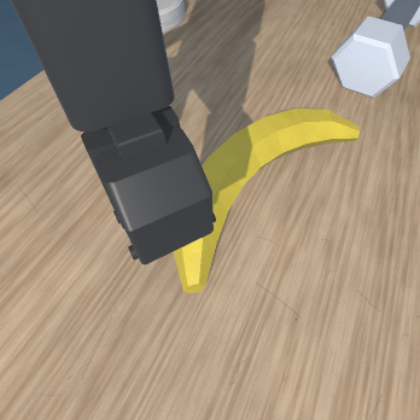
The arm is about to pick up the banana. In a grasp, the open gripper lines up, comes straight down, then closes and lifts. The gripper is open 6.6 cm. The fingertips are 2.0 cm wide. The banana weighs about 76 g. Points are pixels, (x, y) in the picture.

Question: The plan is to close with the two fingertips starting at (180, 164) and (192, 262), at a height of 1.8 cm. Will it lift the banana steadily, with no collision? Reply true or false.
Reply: false
